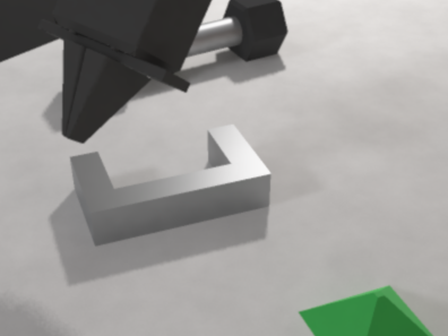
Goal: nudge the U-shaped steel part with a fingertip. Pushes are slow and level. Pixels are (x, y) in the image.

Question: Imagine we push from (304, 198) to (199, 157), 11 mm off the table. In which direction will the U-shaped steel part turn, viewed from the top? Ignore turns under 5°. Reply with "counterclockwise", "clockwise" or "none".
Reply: counterclockwise
